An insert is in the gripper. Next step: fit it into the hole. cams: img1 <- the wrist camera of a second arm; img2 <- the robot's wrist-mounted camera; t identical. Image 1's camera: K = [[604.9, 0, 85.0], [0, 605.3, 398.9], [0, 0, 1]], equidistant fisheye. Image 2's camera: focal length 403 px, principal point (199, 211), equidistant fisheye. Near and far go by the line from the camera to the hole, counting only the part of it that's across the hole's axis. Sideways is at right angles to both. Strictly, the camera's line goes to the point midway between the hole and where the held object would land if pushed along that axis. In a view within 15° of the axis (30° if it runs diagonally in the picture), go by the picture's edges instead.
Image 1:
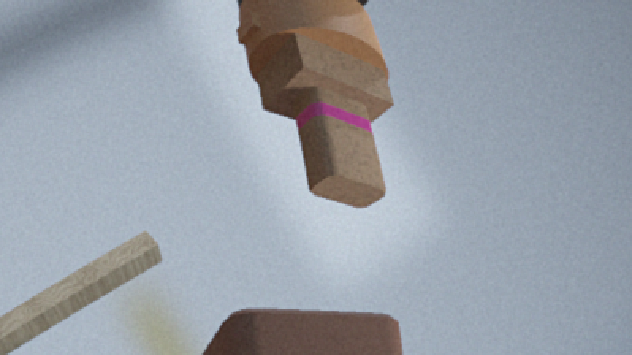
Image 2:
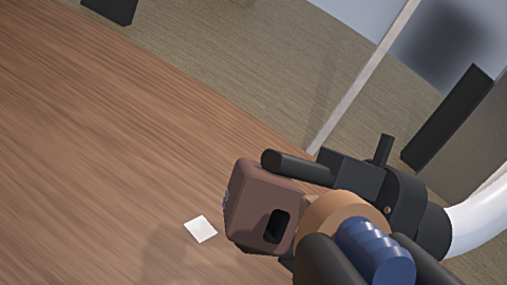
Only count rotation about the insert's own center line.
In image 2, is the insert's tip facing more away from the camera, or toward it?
away
